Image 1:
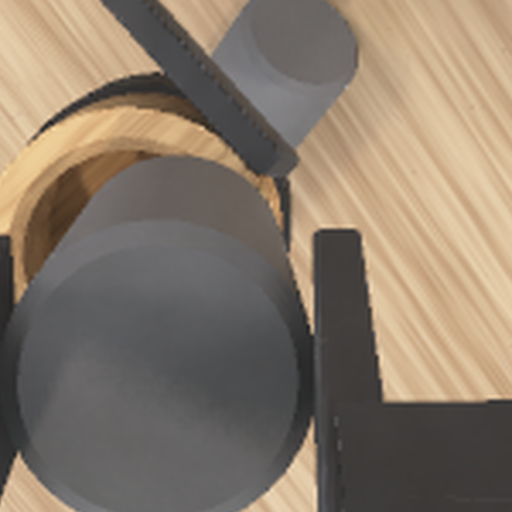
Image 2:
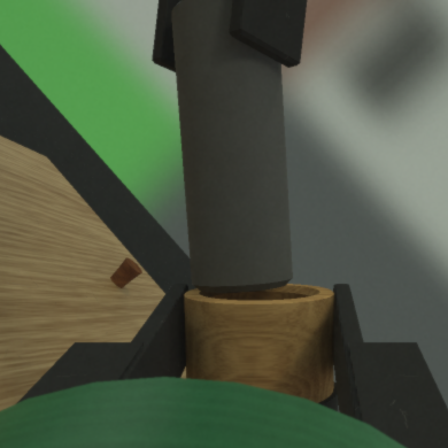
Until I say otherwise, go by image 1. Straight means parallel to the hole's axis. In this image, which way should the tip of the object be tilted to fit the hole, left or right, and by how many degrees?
Right, 2 degrees

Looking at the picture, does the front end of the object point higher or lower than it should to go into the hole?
lower

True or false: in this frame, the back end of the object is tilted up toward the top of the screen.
True

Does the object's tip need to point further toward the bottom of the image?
No

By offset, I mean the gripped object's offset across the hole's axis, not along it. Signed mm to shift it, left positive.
7.0 mm
